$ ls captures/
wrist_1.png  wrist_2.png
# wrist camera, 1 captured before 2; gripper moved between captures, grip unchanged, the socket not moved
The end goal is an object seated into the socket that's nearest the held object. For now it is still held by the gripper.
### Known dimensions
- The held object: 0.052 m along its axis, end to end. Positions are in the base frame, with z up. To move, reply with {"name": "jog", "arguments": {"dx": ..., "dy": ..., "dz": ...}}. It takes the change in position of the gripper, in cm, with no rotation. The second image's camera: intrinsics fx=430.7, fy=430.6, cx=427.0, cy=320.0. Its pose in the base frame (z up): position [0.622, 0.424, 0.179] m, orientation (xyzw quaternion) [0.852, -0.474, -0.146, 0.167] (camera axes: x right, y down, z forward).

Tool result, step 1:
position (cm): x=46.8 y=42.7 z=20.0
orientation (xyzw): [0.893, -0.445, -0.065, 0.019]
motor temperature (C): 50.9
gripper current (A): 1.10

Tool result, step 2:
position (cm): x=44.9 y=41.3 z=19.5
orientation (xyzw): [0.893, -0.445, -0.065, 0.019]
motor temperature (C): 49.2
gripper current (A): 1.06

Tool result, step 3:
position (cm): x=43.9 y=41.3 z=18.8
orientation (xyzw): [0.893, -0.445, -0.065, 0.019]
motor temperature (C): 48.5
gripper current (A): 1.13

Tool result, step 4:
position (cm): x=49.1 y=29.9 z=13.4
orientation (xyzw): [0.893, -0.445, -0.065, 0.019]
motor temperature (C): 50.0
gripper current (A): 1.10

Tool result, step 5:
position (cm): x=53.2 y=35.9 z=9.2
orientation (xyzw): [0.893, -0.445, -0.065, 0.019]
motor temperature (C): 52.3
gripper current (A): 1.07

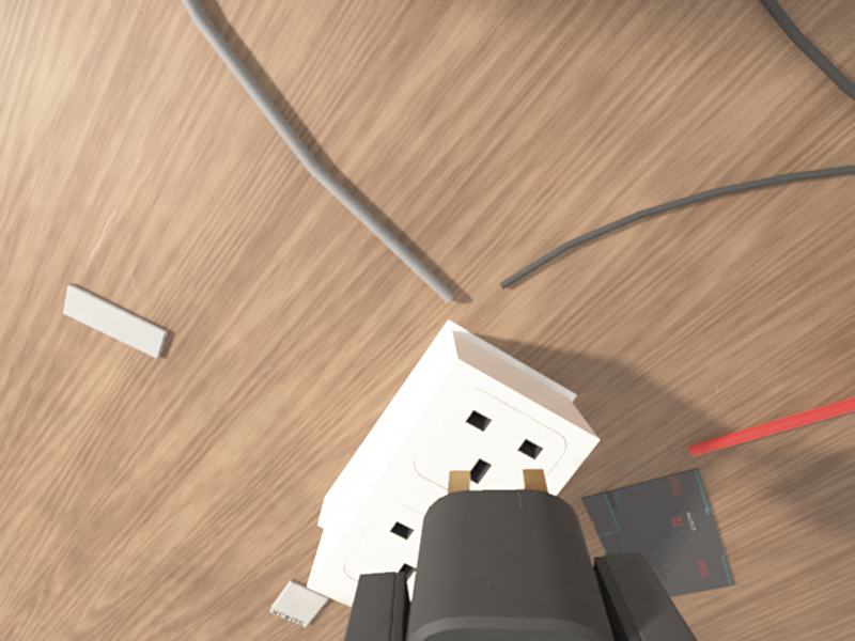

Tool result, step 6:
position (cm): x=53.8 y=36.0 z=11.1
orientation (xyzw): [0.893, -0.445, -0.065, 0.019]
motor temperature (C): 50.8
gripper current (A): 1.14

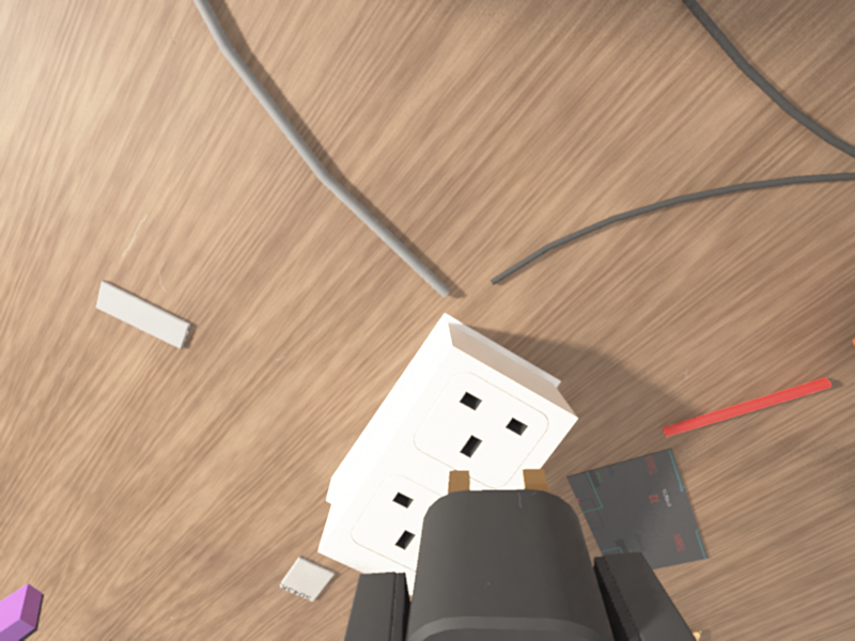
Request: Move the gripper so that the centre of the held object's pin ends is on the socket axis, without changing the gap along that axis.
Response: {"name": "jog", "arguments": {"dx": 0.0, "dy": 0.0, "dz": 0.0}}

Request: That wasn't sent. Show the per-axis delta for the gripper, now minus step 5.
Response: x=0.6 y=0.1 z=1.9

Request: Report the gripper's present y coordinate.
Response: 36.0
